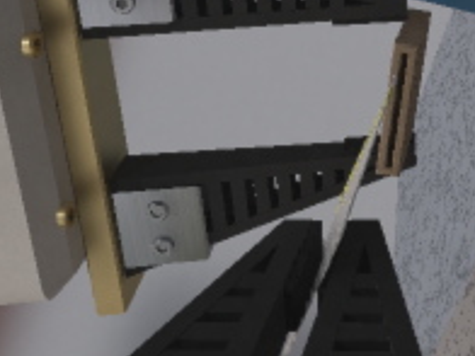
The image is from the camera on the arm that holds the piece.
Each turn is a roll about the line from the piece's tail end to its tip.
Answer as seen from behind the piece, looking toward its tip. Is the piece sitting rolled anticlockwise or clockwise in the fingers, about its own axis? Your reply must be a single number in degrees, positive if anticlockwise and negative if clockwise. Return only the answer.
-24

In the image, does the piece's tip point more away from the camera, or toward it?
away
